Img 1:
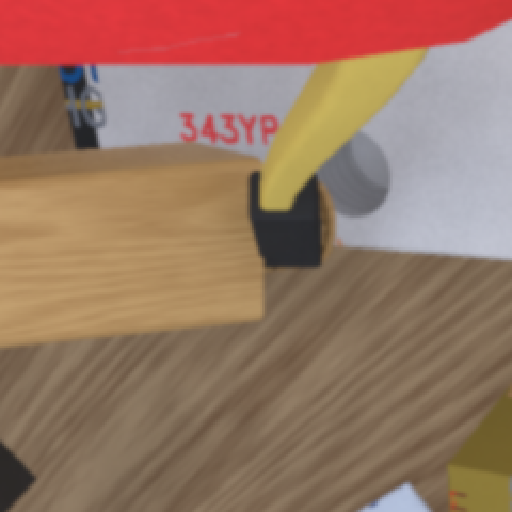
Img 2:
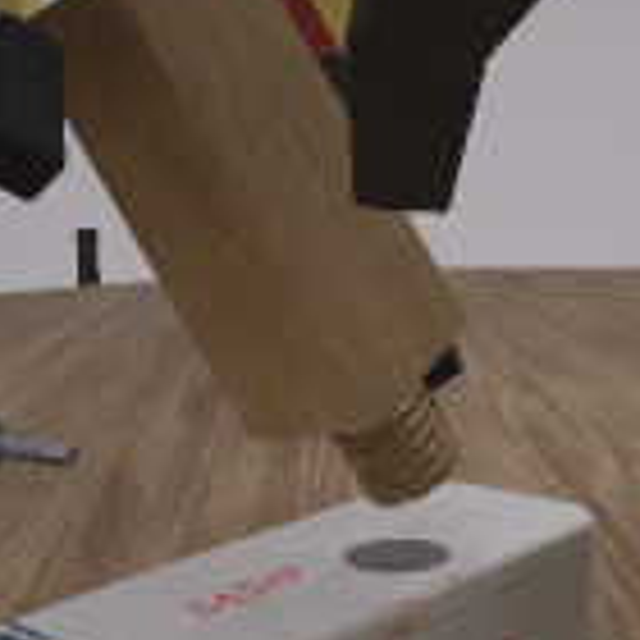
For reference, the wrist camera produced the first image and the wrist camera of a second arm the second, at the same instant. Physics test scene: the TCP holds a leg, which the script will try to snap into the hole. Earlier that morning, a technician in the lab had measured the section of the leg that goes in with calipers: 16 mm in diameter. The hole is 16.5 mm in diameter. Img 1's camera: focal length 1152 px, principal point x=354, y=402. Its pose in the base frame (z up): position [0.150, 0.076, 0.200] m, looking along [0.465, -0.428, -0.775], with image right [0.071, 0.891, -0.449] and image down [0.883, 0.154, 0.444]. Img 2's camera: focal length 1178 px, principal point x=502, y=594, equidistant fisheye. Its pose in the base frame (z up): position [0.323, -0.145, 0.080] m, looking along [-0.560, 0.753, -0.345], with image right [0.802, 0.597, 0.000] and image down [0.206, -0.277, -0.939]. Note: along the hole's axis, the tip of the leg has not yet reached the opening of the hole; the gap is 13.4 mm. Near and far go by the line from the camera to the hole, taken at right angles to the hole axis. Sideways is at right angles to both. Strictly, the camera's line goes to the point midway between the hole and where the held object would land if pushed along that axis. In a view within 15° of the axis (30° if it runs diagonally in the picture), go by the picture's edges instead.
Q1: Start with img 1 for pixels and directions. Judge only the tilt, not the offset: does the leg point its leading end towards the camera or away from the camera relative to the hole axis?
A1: towards

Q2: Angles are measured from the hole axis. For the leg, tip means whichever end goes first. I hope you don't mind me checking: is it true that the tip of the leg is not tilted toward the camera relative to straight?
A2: No
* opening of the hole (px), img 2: x=397, y=555
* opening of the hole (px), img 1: x=348, y=172
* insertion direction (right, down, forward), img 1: [0.45, -0.44, 0.78]

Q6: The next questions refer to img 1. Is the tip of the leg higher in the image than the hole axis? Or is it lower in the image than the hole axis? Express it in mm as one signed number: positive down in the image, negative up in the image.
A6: 3.5
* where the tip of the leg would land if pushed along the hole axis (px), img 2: x=417, y=561

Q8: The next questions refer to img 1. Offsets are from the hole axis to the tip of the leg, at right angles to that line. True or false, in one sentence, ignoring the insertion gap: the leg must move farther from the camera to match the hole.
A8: False, it must not move farther from the camera.

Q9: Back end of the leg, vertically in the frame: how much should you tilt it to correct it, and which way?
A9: 23.3°, down

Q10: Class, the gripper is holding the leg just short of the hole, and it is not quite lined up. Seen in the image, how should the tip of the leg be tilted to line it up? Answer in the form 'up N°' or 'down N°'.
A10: up 23.3°

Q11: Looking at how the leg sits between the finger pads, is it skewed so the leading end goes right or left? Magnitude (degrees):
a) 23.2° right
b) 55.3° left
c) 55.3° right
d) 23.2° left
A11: c
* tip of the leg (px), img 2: x=415, y=474
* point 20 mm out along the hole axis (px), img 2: x=393, y=425
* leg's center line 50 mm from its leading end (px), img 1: x=27, y=247
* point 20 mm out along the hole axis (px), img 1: x=293, y=208
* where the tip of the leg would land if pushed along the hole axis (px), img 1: x=348, y=196
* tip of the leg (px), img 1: x=312, y=220

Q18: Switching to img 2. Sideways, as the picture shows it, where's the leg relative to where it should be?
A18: Too far right

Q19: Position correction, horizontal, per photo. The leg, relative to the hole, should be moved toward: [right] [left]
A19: Left
